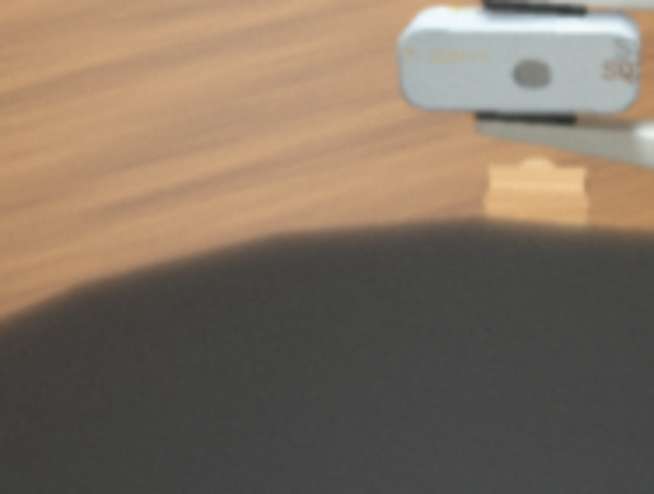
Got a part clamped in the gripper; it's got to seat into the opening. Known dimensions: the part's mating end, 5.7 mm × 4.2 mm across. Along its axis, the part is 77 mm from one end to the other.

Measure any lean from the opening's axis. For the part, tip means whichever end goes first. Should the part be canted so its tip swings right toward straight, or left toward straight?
Right

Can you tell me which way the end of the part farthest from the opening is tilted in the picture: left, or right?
Right

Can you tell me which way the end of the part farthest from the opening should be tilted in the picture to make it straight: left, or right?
Left

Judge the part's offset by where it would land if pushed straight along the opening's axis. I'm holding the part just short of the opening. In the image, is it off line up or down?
down

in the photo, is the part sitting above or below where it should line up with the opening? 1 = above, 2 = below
2

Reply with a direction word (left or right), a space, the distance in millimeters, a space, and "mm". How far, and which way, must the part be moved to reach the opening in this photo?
left 3.2 mm
